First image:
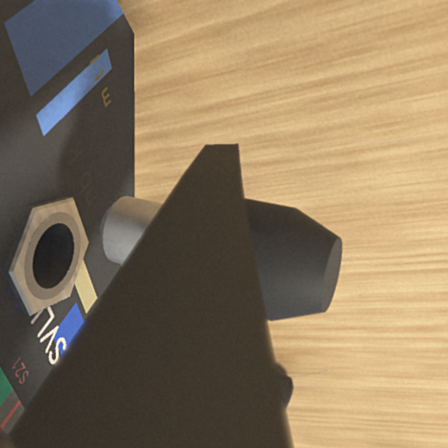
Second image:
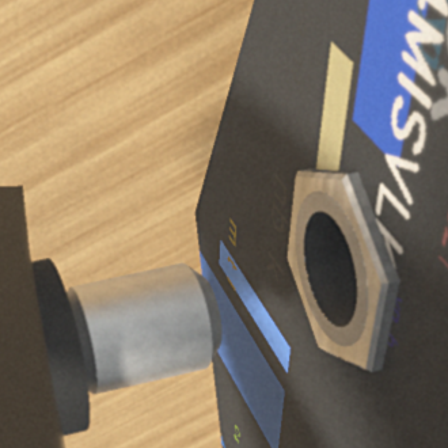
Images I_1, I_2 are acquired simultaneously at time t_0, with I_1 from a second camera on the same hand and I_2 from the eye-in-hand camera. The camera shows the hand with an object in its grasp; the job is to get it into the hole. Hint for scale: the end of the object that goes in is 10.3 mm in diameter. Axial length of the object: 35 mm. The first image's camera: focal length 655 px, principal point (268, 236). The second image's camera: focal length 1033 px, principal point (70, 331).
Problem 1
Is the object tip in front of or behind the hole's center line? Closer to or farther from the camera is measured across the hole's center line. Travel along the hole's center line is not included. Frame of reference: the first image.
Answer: in front

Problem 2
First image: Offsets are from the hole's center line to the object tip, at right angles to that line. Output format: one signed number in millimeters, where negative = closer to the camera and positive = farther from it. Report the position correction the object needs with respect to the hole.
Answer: 1.8
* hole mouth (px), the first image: (54, 255)
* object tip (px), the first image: (112, 227)
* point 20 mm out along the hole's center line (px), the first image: (166, 282)
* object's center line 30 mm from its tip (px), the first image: (298, 267)
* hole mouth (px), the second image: (329, 269)
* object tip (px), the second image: (208, 312)
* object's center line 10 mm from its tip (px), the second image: (107, 335)
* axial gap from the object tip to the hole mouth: 10.0 mm
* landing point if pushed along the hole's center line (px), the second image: (306, 290)
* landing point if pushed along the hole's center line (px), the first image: (57, 215)
